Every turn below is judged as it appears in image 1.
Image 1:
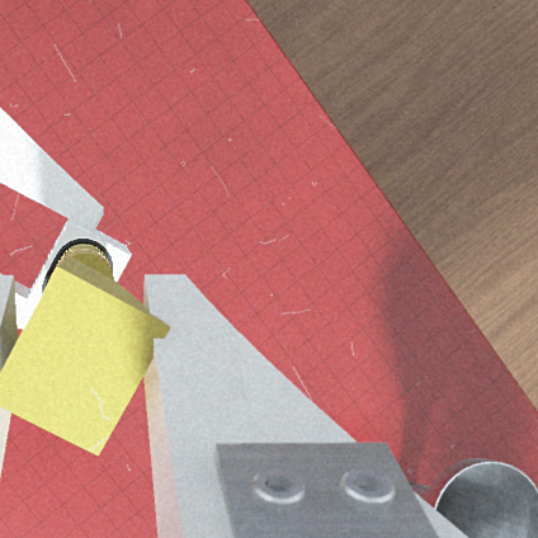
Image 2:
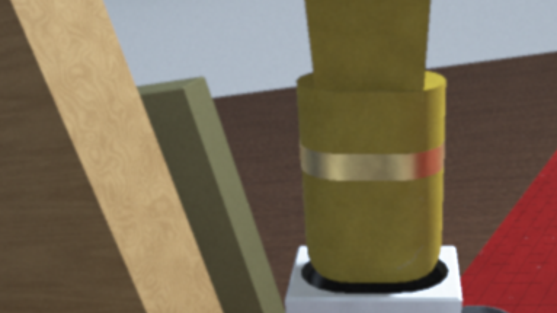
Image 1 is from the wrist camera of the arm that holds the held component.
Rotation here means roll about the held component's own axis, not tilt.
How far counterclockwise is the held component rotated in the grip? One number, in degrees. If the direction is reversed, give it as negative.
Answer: -29
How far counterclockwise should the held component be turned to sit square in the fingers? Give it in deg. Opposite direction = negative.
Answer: 29
